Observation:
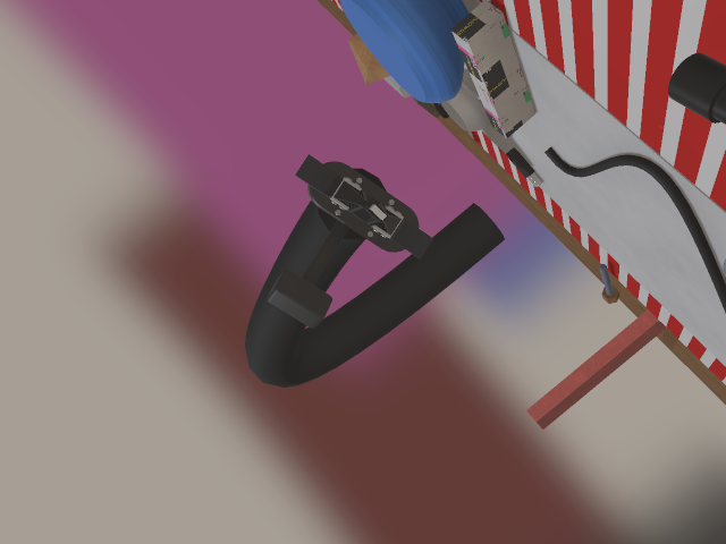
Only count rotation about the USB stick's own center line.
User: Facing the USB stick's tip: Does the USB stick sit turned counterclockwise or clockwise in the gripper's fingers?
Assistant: Clockwise
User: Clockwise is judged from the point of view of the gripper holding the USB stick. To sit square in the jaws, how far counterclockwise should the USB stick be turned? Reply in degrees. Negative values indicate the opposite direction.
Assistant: -10
